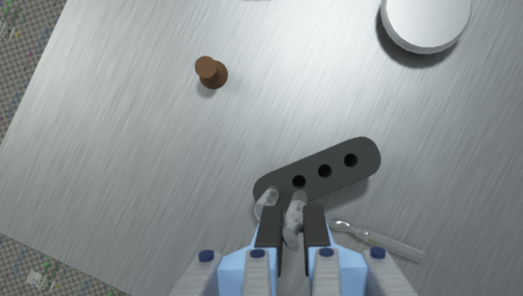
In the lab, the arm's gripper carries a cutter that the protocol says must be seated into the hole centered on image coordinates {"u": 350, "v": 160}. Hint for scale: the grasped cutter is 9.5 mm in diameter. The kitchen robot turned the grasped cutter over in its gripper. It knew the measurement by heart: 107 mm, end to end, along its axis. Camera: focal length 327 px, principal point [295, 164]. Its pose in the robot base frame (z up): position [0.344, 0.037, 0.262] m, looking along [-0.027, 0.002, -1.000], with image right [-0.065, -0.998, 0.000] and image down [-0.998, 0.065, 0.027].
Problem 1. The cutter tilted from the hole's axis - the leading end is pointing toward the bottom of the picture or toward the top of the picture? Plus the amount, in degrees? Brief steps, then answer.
Leading end at [300, 197]
50 mm back along its center line: [297, 210]
If it were straight, that would be at [301, 209]
The difference has a component of 0.9 px toward the bottom of the picture
At about 1.93 px/mm, that's 0.9 / 1.93 = 0.5 mm
Its tail end leans asin(0.5 / 50) = 1° that way, so its leading end points toward the top of the picture
So: Up, 1 deg
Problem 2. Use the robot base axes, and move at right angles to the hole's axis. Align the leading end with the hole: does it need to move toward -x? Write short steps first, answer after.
Move to the right ≈ 35.4 mm, along [-0.06, -1.00, 0.00]
Move toward the bottom of the picture ≈ -24.2 mm, along [-1.00, 0.06, 0.00]
x: 35.4 × -0.06 + -24.2 × -1.0 = 22.1 mm
So: No
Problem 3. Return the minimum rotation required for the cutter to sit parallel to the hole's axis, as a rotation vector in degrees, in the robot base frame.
[2, 0, 0]
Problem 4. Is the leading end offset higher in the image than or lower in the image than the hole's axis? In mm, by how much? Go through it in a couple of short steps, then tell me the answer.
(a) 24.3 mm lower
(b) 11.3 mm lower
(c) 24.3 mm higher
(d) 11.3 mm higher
Leading end at [300, 197], hole at [350, 160]
Gap along the axis ≈ 9.7 mm
Pushed straight in, it lands at [299, 195]
Its miss has a component of 34.7 px toward the bottom of the picture
Scale that way ≈ 1.43 px/mm
Offset = 34.7 / 1.43 = 24.3 mm
So: a
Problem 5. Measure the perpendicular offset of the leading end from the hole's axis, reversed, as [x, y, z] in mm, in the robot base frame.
[21.9, -36.9, 0.0]
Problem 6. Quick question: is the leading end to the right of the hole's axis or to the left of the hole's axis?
Left
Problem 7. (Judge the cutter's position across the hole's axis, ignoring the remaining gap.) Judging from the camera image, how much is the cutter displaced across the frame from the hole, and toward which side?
35.4 mm toward the left
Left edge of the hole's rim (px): [343, 160]
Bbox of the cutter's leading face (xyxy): [294, 191, 305, 202]
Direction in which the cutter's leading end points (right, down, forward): [0.04, -0.04, 1.00]
